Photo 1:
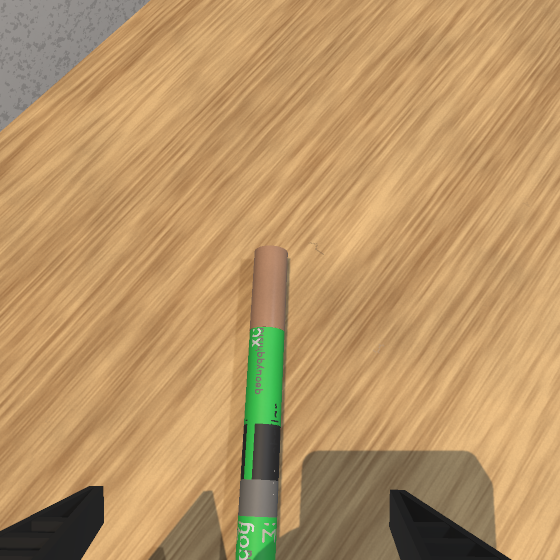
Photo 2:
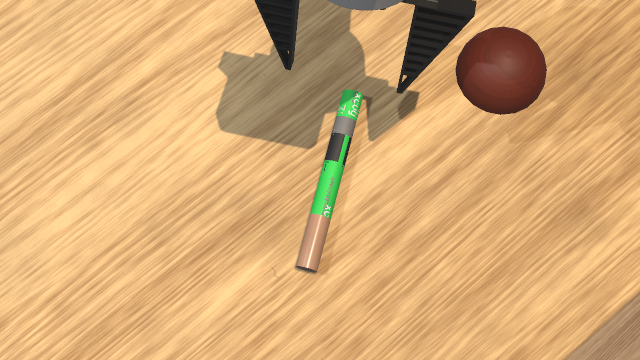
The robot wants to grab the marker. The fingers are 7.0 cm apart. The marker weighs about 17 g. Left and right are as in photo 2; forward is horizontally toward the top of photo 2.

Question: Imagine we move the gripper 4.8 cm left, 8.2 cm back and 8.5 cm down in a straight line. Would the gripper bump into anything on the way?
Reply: No
